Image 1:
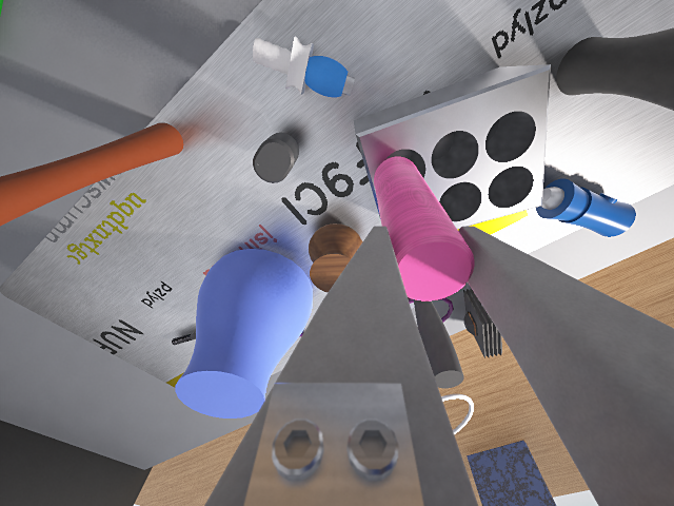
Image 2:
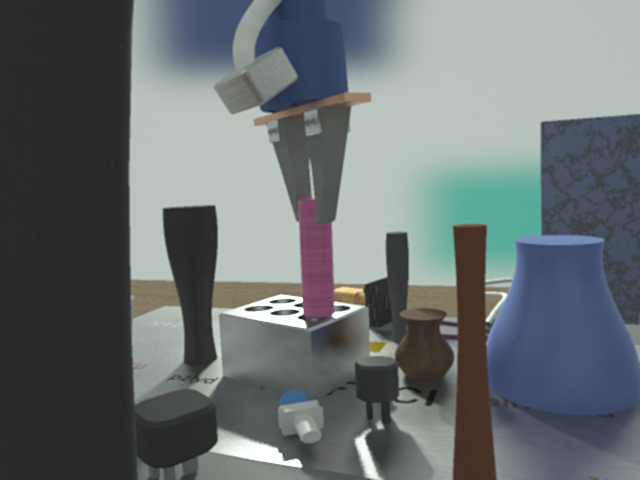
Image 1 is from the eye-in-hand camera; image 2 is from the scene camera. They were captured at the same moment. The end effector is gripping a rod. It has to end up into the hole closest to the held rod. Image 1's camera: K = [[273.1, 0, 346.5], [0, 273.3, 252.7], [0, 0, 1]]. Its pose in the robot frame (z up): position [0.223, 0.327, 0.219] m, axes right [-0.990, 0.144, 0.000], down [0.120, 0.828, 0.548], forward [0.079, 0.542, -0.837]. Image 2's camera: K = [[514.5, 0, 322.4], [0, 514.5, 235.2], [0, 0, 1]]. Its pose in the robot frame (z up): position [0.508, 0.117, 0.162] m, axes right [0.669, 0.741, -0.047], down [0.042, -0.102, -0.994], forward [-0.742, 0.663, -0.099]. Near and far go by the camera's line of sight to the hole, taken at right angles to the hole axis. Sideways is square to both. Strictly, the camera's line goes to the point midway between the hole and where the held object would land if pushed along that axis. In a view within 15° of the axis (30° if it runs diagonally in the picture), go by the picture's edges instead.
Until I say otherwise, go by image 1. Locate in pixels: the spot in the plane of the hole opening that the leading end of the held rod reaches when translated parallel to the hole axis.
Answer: (394, 177)
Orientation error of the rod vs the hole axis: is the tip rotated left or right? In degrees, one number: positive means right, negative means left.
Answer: 1.2
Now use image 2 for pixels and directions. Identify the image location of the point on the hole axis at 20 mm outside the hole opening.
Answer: (311, 292)
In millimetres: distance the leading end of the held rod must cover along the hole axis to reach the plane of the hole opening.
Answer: 2.2 mm
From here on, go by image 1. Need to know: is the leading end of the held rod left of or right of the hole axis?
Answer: left
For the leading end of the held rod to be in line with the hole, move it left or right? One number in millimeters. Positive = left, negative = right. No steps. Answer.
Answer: -5.4
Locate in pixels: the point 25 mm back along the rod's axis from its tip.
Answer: (401, 193)
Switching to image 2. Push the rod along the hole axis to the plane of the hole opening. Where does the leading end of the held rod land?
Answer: (318, 317)
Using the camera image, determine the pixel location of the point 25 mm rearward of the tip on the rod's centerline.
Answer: (317, 284)
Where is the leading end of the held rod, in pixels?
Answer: (318, 314)
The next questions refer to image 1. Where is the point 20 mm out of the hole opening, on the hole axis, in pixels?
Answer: (409, 183)
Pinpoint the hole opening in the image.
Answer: (403, 172)
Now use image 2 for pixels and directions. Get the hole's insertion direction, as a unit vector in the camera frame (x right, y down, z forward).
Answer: [0.05, 0.99, 0.10]
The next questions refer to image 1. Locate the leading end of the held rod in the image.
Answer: (395, 178)
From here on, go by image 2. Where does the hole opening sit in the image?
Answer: (312, 316)
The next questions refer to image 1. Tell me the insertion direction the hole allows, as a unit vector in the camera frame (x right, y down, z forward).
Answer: [0.00, -0.55, 0.84]
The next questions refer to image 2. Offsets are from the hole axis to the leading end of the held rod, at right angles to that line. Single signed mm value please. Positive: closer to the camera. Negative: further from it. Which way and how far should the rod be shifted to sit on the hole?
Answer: -2.4
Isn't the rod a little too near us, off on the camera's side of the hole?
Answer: Yes
